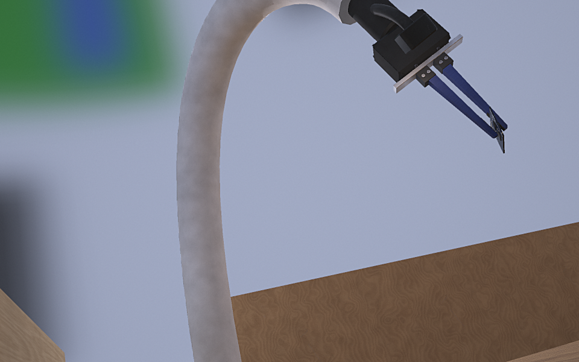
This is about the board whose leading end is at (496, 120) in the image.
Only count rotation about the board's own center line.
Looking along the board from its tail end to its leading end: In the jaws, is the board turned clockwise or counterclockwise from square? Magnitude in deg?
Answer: 22° counterclockwise
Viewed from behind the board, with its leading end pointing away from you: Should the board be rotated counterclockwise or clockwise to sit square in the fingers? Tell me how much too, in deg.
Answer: 22° clockwise
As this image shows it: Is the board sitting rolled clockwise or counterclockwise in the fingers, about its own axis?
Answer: Clockwise
